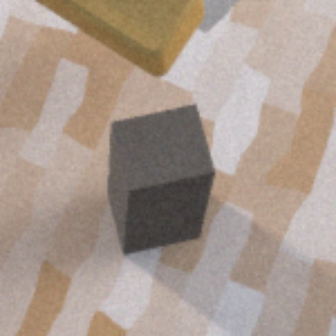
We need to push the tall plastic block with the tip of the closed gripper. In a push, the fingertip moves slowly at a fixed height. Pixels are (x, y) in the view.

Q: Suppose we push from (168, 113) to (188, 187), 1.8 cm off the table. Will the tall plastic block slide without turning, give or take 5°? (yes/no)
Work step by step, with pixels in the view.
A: In the view, it goes mostly down.
The center of mass is at (157, 183). Projected to the push's height, it's at (156, 196).
The push's line passes right of the center of mass.
Pushing down, right of the center of mass, turns it clockwise.
Answer: no
